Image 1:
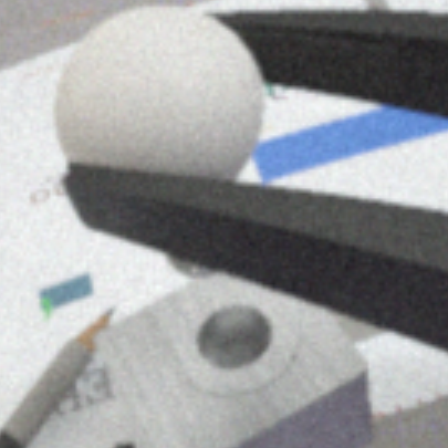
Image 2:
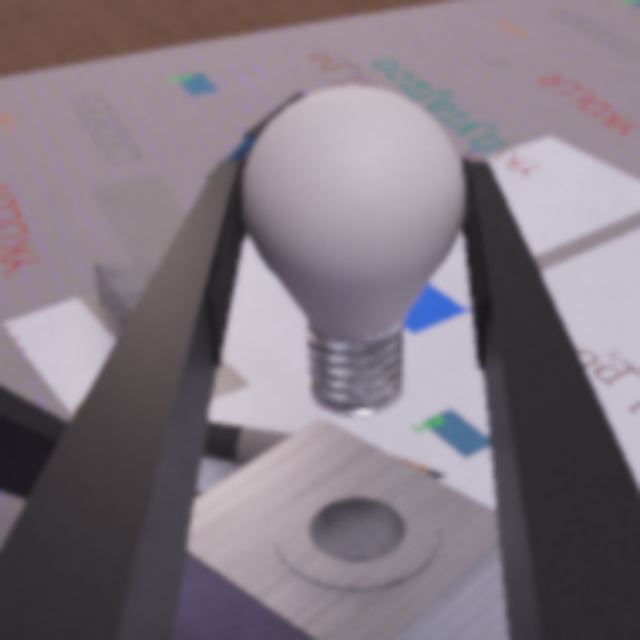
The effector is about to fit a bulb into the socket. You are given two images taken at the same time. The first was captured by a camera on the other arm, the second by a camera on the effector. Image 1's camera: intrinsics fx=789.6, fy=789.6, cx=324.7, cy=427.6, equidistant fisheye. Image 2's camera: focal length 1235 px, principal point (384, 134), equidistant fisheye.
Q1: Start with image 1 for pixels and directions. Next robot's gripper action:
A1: It's lined up and straight, so slide it straight in.
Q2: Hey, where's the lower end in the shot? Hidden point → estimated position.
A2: (204, 248)
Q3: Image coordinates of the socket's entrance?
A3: (234, 336)
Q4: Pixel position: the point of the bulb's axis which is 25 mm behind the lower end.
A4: (176, 162)
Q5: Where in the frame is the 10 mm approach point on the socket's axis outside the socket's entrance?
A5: (226, 312)
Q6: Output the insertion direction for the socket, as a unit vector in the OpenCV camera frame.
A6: [0.08, 0.43, 0.90]
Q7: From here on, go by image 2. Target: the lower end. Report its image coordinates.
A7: (356, 390)
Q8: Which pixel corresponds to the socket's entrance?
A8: (357, 528)
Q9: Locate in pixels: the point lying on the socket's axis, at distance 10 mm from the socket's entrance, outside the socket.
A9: (356, 490)
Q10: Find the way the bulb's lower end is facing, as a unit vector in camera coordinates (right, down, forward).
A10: [0.00, 0.90, 0.43]
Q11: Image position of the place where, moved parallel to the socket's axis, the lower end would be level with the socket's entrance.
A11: (358, 528)
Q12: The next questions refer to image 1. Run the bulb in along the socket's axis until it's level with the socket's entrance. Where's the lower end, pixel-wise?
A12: (233, 335)
